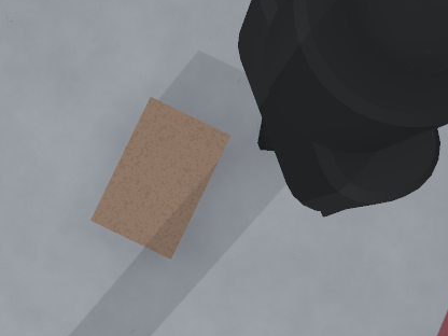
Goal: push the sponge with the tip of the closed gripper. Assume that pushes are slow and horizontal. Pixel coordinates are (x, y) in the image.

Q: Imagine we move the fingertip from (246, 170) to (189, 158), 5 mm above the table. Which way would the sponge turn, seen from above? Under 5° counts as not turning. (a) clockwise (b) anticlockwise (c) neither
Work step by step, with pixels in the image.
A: In the image, it goes mostly left.
The center of mass is at (160, 180).
The push's line passes above the center of mass.
Pushing left, above the center of mass, turns it counterclockwise.
Answer: b
